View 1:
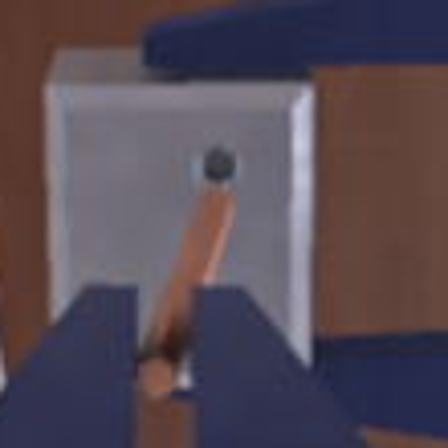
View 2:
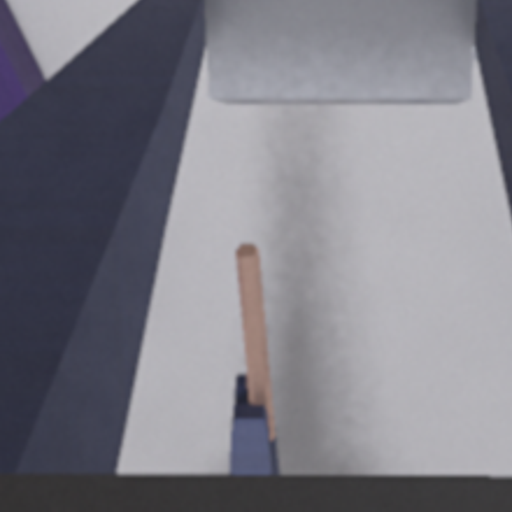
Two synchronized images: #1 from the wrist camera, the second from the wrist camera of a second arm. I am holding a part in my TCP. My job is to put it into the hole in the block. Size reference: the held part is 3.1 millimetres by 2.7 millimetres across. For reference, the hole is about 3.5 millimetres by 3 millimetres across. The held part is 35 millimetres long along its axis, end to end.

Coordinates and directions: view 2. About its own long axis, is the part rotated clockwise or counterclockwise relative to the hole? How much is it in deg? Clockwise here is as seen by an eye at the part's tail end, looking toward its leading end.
Unclear from this view: probably between 21 deg clockwise and 7 deg counterclockwise. A closer look or another angle would help.
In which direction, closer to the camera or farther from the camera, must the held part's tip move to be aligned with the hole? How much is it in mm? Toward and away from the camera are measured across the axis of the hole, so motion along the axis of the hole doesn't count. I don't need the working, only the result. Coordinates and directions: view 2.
0 mm
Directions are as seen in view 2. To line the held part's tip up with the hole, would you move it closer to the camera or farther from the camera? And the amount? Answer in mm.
0 mm
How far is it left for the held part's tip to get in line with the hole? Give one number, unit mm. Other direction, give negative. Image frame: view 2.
-4
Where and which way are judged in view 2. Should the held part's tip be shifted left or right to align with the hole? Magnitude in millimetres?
4 mm right
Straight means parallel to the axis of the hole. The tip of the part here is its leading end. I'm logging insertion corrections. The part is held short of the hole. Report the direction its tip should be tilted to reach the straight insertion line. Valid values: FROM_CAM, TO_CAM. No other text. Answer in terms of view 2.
FROM_CAM
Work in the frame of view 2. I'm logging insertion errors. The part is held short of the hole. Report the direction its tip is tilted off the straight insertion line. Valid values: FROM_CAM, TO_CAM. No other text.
TO_CAM
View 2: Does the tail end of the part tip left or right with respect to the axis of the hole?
right
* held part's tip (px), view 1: [216, 202]
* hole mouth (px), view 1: [218, 168]
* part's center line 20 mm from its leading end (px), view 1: [184, 294]
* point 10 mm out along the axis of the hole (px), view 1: [218, 200]
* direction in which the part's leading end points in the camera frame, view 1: [0.15, -0.31, 0.94]
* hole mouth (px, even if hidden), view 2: [278, 75]
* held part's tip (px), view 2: [247, 249]
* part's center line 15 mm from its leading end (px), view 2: [254, 335]
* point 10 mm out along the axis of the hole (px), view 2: [280, 147]
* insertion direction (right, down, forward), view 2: [0.00, -0.91, -0.41]
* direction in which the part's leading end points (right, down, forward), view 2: [-0.04, -0.87, -0.50]
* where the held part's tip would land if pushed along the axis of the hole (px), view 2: [241, 75]
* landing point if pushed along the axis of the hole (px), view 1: [218, 121]
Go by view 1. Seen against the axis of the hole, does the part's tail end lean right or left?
left
